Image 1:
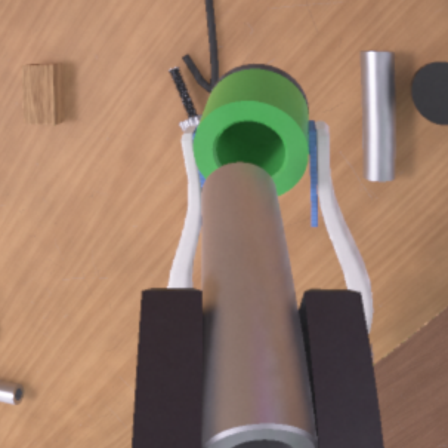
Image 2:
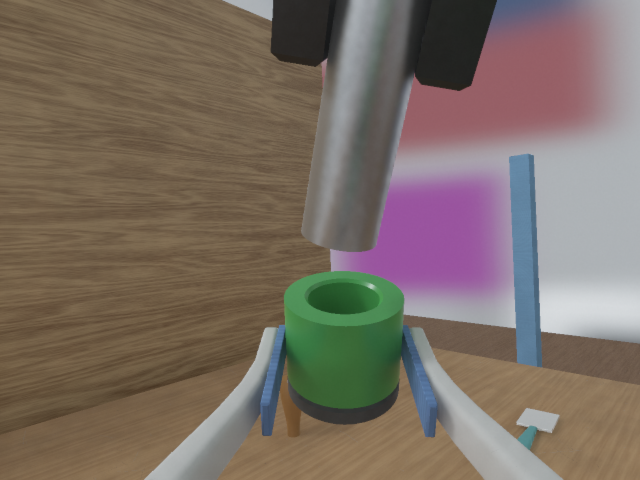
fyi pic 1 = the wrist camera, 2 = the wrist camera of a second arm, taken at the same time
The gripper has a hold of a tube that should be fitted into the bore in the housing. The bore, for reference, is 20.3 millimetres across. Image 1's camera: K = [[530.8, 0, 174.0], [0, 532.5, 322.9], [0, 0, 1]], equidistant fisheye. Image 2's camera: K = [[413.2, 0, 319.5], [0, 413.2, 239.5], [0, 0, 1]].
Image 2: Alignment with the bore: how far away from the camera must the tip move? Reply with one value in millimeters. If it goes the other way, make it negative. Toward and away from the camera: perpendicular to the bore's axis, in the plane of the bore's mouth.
2.2
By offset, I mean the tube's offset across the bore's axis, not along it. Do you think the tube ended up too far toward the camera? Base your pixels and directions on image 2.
Yes
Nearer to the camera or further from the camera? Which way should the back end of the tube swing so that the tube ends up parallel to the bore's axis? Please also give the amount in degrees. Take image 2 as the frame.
Further, 1.2 deg
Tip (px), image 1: [239, 194]
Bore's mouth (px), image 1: [250, 153]
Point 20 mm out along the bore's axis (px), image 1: [243, 191]
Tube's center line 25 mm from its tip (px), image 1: [245, 257]
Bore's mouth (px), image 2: [343, 294]
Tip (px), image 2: [338, 236]
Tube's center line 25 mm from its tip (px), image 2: [356, 140]
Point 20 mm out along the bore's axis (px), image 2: [344, 227]
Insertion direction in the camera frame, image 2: [0.01, 0.94, 0.33]
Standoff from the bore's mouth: 18.1 mm
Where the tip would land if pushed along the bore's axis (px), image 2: [338, 298]
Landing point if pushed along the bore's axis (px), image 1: [245, 160]
